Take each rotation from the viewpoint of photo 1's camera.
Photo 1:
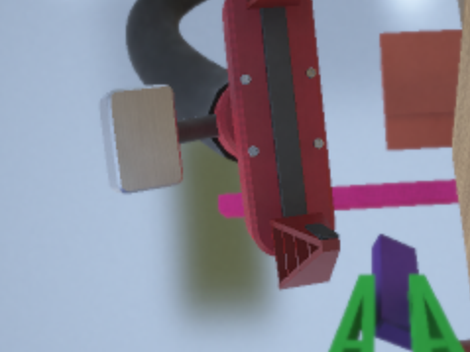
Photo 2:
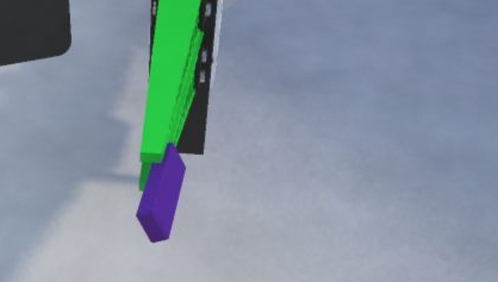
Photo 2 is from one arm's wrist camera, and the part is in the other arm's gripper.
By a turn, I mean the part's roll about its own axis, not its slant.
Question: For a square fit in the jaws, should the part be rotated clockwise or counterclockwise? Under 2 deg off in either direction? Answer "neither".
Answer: Counterclockwise
